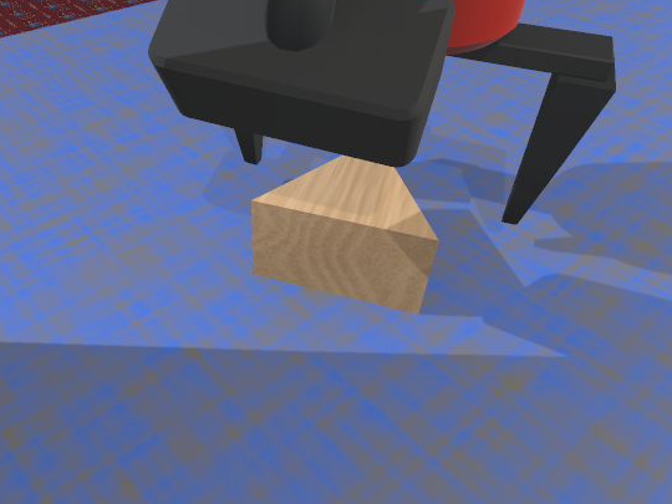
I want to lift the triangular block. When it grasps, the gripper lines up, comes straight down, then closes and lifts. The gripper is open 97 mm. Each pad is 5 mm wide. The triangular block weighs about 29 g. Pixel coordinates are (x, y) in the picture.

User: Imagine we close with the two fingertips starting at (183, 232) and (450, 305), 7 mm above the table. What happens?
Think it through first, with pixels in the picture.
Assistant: Way in: clear.
The fingers overlap it by 24 mm from their tips.
Width at the pads: 58 mm
Once gripped, the pads press on it head-on.
Weight: about 29 g
Center of mass: (349, 227), 18 mm horizontally from the middle of where it's gripped
The pads can hold that.
Answer: It's held firmly, and lifts cleanly.
